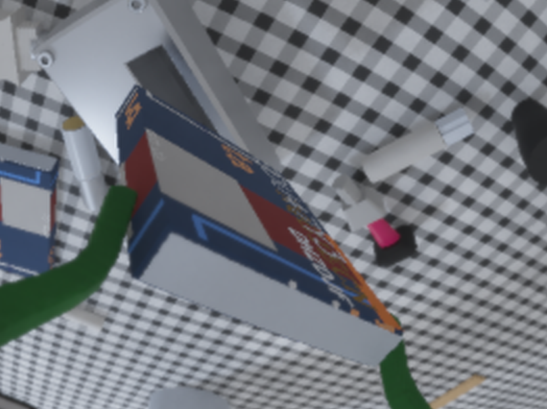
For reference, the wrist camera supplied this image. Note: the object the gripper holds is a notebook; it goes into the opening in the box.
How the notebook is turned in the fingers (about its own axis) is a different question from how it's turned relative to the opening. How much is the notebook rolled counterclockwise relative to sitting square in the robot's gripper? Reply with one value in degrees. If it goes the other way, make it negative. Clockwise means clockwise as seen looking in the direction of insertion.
-4

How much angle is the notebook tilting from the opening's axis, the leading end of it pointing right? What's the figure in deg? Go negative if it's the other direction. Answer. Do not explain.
-15

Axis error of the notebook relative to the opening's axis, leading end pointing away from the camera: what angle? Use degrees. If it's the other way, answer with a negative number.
17

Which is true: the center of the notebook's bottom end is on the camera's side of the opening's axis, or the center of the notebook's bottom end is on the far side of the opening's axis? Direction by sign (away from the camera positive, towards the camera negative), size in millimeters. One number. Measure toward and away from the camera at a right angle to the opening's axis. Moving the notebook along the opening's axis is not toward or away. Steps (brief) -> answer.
Leading end at [202, 144], opening at [191, 128]
Gap along the axis ≈ 12.3 mm
Pushed straight in, it lands at [206, 126]
Its miss has a component of 5.2 px towards the camera
Scale that way ≈ 2.12 px/mm
Offset = 5.2 / 2.12 = 2.5 mm
So: -2.5

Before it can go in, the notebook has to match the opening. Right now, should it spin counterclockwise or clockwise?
clockwise
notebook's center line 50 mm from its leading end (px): [236, 208]
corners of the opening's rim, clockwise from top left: [125, 64], [161, 45], [250, 185], [217, 197]
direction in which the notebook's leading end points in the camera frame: [-0.33, -0.50, 0.80]
